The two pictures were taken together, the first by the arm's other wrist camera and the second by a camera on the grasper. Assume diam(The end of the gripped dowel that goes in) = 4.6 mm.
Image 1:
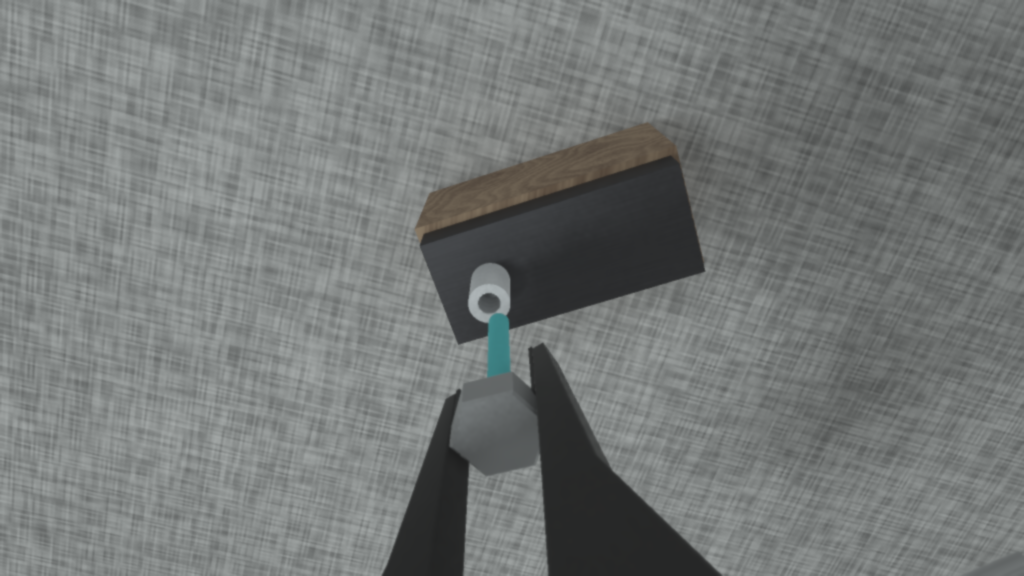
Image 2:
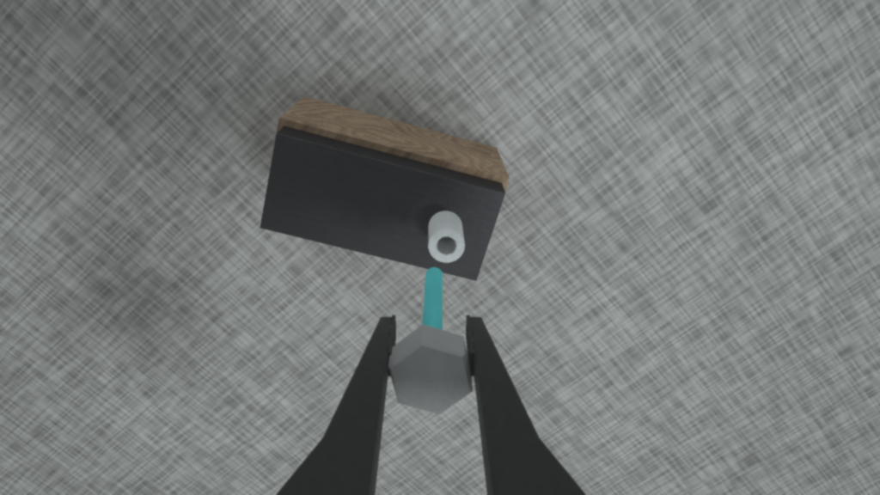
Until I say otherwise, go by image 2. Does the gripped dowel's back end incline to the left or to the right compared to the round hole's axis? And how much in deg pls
Left, 1.1°
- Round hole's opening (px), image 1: (489, 303)
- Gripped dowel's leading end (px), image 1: (498, 322)
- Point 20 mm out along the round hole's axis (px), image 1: (487, 337)
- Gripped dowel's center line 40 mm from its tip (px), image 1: (499, 413)
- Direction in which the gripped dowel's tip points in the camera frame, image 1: [-0.01, -0.35, 0.94]
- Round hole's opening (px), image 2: (446, 245)
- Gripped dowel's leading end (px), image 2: (434, 275)
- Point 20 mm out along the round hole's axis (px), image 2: (448, 275)
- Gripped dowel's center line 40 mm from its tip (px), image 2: (431, 359)
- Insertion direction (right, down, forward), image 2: [0.00, -0.38, 0.92]
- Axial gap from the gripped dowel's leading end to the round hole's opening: 17.8 mm
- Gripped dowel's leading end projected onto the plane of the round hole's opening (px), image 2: (433, 249)
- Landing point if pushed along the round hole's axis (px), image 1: (499, 293)
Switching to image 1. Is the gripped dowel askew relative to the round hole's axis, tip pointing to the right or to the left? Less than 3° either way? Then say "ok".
ok
